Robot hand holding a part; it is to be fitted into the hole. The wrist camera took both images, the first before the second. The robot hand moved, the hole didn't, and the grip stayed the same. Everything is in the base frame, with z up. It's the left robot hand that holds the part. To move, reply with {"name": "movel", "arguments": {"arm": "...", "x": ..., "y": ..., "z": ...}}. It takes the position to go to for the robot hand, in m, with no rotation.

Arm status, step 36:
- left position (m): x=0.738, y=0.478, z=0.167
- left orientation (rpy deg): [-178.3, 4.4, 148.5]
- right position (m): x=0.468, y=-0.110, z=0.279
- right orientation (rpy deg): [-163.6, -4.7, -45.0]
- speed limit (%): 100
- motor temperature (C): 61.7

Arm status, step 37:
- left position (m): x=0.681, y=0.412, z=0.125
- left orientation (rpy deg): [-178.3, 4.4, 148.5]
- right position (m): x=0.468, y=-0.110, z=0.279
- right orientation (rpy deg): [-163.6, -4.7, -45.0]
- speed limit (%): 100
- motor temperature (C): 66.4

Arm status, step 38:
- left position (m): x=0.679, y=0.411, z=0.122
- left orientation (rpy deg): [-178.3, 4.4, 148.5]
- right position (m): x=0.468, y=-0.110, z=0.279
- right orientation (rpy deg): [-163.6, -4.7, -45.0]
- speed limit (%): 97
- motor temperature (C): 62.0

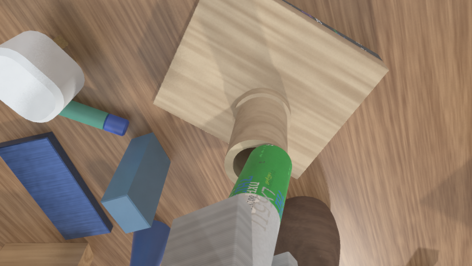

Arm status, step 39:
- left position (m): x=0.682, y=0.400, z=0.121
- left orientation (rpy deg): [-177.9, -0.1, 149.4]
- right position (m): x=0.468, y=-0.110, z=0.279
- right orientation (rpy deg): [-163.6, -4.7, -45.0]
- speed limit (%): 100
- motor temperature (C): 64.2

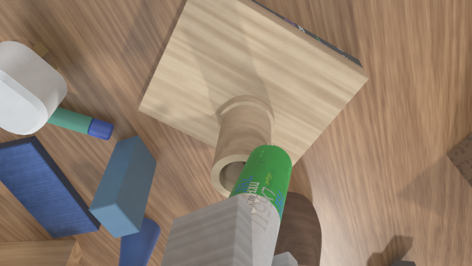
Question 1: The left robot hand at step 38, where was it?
x=0.679, y=0.411, z=0.122
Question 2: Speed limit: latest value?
100%
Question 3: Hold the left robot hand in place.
{"name": "movel", "arguments": {"arm": "left", "x": 0.682, "y": 0.400, "z": 0.121}}
